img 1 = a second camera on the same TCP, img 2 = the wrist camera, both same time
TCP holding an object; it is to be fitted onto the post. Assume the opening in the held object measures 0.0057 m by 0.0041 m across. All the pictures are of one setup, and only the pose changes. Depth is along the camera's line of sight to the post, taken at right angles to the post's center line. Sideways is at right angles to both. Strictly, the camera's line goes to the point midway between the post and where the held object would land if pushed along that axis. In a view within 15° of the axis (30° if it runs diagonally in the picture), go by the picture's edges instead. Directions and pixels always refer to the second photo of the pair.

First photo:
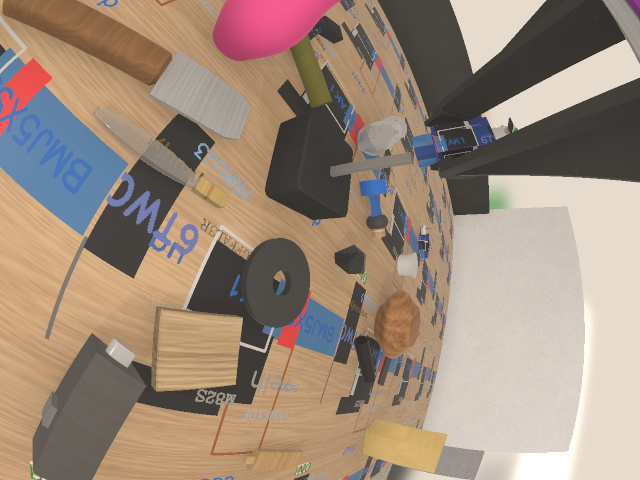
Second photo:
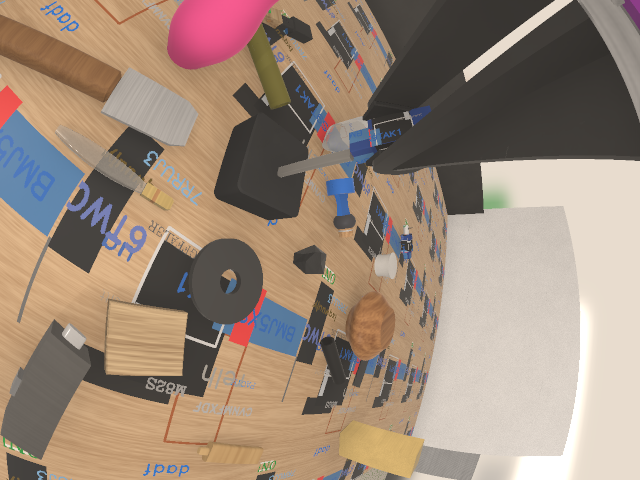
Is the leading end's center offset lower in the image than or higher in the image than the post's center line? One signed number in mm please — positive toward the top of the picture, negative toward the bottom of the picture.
3
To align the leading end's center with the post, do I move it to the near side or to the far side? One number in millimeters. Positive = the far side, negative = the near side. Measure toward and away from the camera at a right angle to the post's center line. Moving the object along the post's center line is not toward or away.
3
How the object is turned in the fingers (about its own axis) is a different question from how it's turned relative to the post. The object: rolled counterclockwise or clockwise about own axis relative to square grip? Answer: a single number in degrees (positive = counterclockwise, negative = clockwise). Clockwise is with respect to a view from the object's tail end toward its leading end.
-18

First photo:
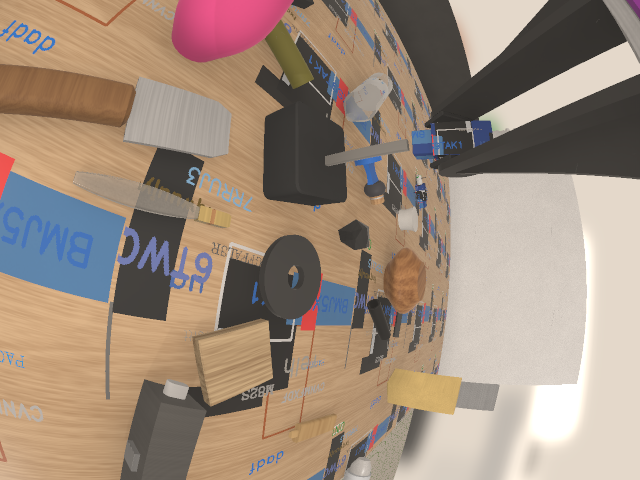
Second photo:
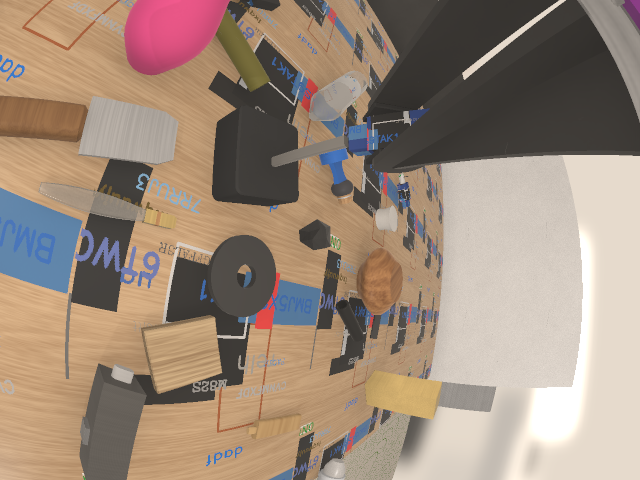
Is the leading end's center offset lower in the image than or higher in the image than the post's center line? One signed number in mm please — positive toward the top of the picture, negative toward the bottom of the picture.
-1
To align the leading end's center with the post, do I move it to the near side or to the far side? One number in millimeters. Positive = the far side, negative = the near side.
-2
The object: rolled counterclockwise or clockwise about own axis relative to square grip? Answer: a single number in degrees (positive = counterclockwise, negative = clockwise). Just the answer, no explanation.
0

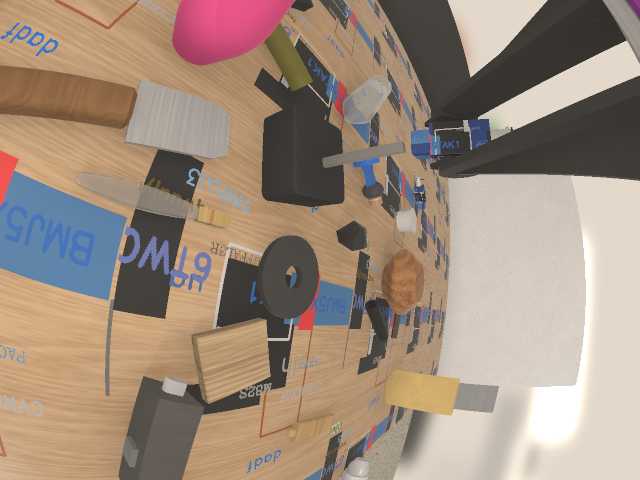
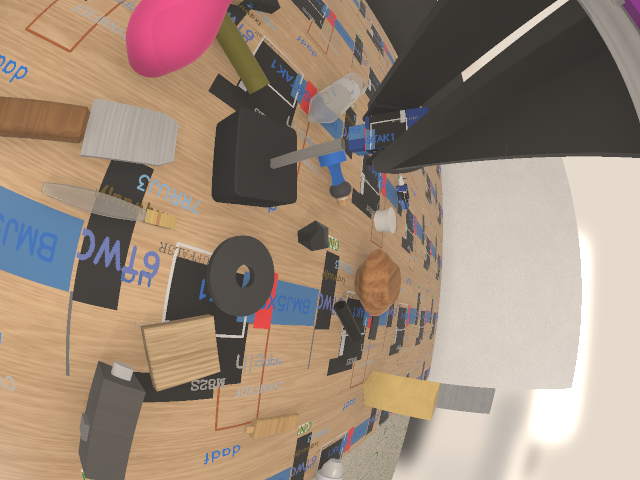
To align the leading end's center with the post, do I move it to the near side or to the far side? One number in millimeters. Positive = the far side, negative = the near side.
-2
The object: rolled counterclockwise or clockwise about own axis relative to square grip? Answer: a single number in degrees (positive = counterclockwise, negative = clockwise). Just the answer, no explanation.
0

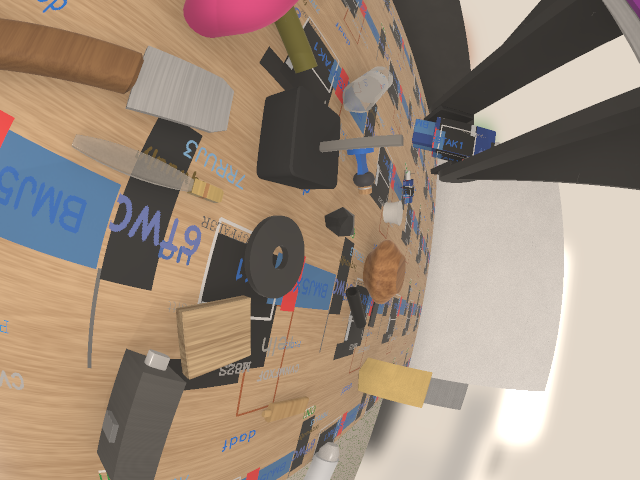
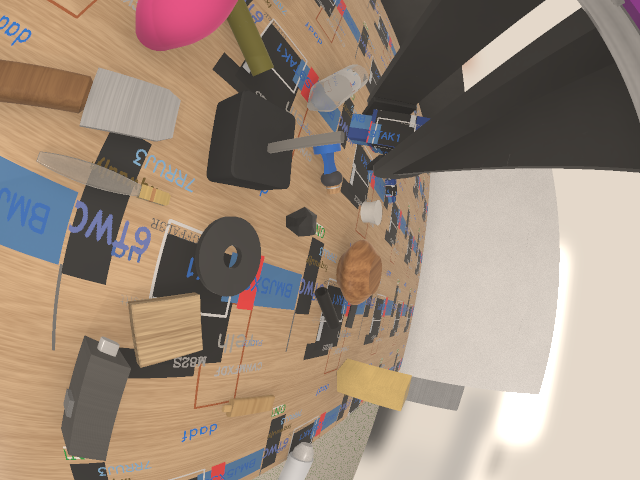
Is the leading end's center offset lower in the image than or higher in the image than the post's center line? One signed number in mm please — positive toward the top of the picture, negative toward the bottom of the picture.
3
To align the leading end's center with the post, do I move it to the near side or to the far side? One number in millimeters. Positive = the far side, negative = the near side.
2
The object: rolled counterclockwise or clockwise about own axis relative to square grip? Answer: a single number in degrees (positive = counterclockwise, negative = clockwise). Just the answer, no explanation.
2

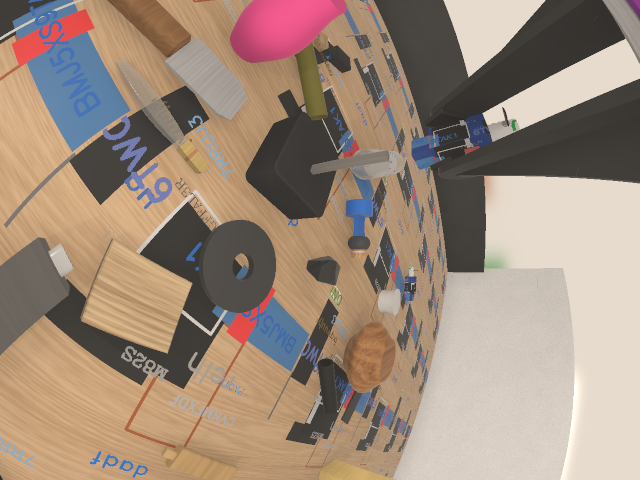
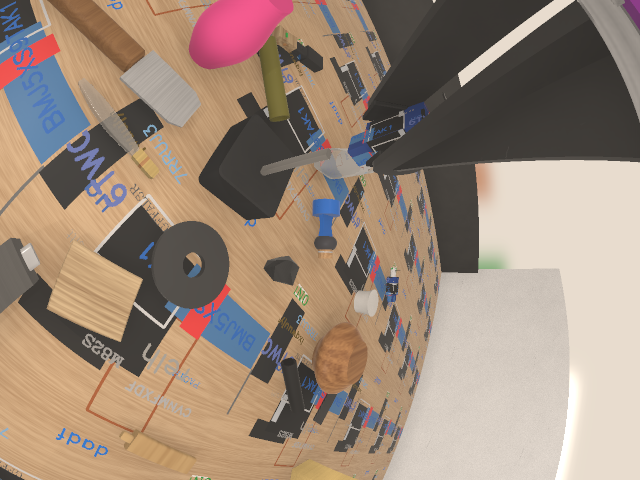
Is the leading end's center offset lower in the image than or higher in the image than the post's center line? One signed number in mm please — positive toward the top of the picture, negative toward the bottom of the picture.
-2
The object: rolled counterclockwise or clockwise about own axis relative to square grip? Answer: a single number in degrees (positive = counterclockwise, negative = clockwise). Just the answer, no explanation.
-32
